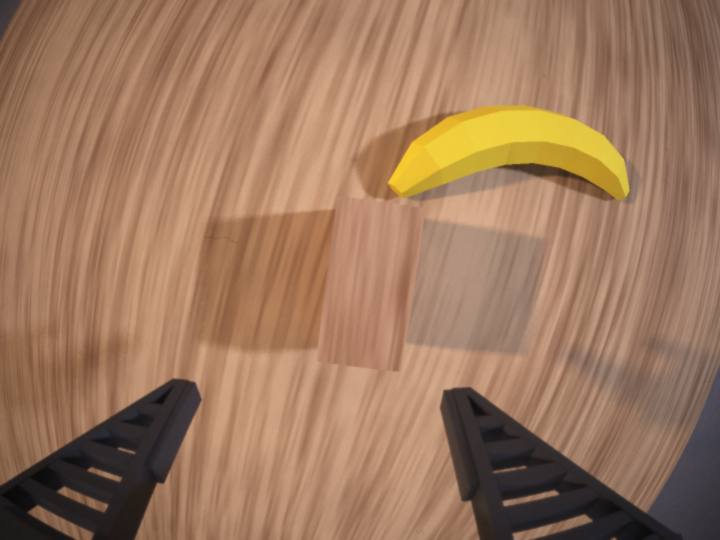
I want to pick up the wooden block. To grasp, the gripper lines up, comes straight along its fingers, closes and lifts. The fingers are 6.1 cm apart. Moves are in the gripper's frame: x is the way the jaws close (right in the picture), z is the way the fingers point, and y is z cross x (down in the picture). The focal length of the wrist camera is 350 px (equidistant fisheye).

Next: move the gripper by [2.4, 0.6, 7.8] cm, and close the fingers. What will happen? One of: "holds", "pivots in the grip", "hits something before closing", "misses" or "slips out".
holds
